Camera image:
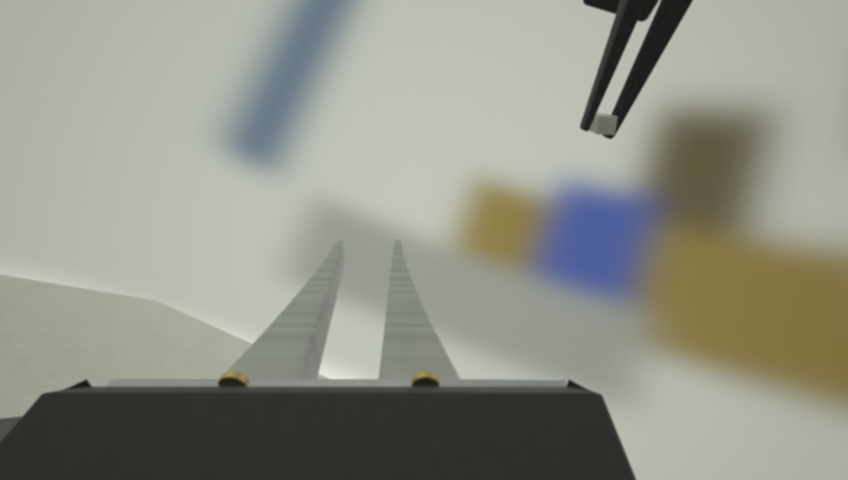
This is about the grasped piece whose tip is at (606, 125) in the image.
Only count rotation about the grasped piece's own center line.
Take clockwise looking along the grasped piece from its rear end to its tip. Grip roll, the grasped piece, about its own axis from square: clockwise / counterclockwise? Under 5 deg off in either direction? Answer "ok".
clockwise

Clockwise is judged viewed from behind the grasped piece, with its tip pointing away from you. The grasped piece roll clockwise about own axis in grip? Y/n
yes

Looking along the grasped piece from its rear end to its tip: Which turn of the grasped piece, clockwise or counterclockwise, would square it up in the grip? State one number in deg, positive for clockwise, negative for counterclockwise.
-16

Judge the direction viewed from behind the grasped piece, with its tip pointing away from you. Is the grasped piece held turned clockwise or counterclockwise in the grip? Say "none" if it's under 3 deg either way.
clockwise
